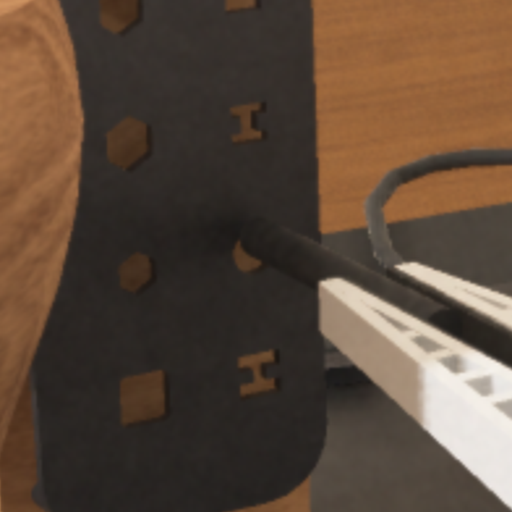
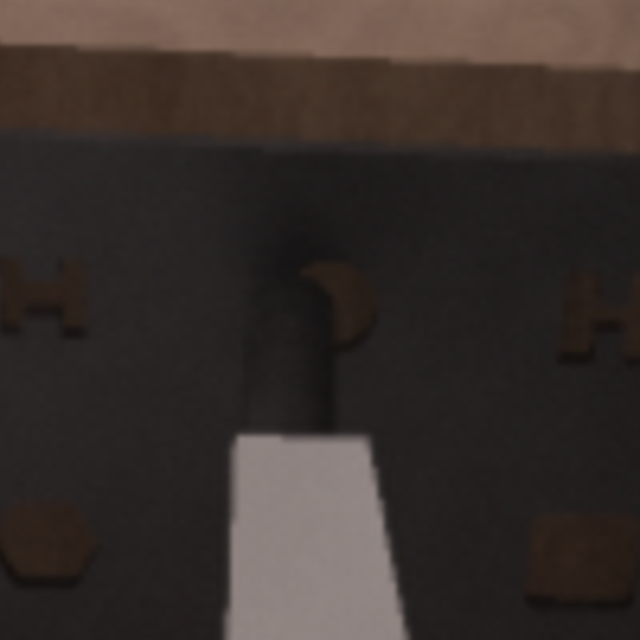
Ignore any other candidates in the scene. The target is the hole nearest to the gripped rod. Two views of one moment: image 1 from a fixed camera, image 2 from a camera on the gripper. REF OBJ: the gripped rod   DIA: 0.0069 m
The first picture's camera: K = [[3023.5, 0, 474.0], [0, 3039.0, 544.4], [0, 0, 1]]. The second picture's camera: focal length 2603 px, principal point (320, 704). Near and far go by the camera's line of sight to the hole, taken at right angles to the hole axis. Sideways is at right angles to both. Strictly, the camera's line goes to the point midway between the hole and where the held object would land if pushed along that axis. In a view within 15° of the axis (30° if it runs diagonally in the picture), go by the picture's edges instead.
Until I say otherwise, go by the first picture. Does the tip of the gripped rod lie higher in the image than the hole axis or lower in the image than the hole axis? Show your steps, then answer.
Tip at (258, 236), hole at (254, 251)
Gap along the axis ≈ 1.4 mm
Pushed straight in, it lands at (254, 234)
Its miss has a component of 14.5 px toward the top of the picture
Scale that way ≈ 5.99 px/mm
Offset = 14.5 / 5.99 = 2.4 mm
Final answer: Higher
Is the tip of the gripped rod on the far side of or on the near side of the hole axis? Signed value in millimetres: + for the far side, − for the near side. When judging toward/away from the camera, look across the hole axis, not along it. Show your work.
The first picture: tip at (258, 236), hole at (254, 251)
The second picture: tip at (290, 314), hole at (328, 309)
Let g be the gap along the axis, d the offset away from the first picture's camera, and s the offset downward in the first picture
s ≈ -2.4 mm
In the first picture it looks -0.7 mm out along the axis: 0.52 g + 0.85 d = -0.7
In the second picture it looks 0.2 mm out along the axis: 0.41 g - 0.69 d + 0.6 s = 0.2
Solving: g = 1.3 mm, d = -1.6 mm
Final answer: -1.6
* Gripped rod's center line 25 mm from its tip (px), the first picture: (329, 273)
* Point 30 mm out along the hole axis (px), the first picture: (340, 299)
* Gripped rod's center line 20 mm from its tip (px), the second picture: (287, 433)
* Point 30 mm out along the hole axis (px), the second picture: (338, 494)
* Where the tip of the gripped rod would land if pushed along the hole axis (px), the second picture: (290, 307)
